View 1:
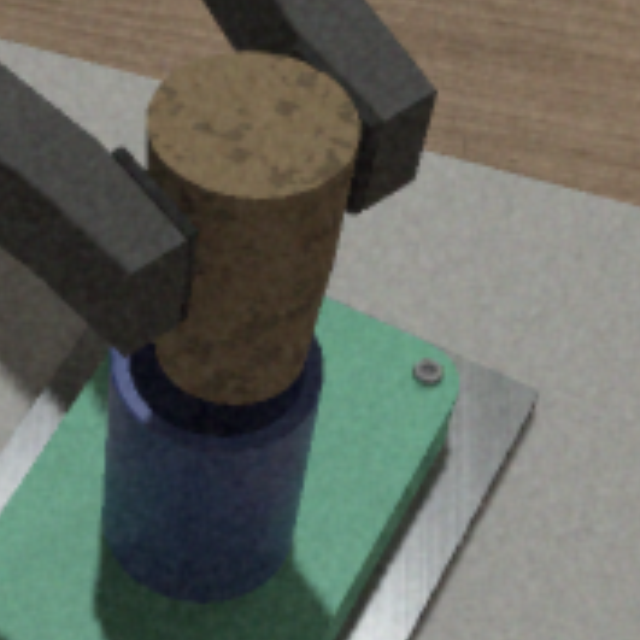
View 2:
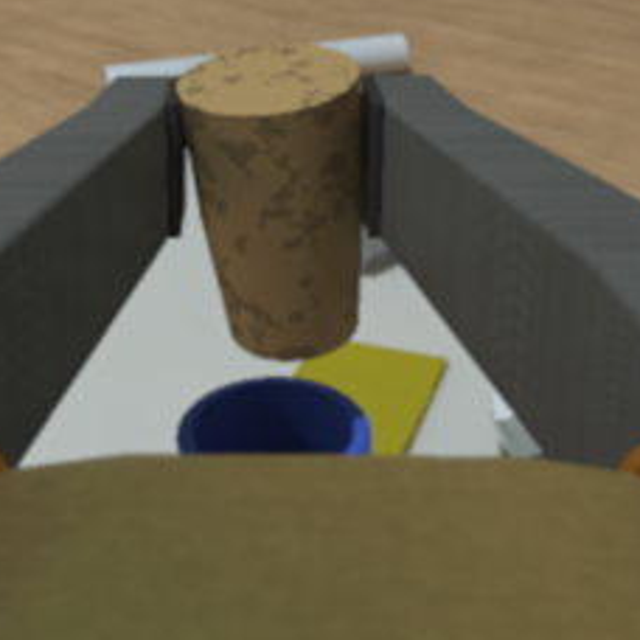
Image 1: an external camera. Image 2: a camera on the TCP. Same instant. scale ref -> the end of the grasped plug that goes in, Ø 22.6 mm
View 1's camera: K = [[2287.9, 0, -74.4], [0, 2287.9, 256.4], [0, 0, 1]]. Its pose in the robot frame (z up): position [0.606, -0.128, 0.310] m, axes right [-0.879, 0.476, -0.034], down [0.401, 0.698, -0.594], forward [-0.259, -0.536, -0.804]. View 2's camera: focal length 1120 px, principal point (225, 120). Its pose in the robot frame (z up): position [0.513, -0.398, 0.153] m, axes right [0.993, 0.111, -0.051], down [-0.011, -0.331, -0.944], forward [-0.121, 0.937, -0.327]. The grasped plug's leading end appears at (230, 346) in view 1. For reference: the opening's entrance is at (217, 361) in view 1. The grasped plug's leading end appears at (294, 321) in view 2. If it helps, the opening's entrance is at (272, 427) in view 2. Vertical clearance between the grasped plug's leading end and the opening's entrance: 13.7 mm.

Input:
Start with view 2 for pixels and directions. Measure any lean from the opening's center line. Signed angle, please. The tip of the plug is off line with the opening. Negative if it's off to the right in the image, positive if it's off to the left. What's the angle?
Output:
-4°
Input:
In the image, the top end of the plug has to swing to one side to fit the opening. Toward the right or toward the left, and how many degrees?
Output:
Toward the right, 4°
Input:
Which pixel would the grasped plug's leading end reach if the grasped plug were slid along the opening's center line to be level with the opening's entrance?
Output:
(297, 403)
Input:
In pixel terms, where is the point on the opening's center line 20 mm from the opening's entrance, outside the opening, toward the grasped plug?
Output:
(267, 304)
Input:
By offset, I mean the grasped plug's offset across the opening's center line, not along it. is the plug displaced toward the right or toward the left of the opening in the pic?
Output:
toward the right
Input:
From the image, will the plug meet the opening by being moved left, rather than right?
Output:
Yes
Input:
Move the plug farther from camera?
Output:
No
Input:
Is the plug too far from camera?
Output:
Yes
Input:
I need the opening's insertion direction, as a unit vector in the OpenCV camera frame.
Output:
[0.05, 0.94, 0.33]
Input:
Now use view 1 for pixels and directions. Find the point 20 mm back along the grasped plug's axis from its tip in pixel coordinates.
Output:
(241, 235)
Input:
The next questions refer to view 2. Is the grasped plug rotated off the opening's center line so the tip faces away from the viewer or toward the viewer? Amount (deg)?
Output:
5 degrees away
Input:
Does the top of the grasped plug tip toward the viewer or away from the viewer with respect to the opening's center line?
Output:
toward
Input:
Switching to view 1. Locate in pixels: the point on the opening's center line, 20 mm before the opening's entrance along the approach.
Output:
(227, 271)
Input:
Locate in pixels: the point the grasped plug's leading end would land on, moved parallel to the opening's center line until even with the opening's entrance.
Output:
(222, 405)
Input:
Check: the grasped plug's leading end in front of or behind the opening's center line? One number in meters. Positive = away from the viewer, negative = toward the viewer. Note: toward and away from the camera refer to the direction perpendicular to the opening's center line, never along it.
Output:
-0.0068
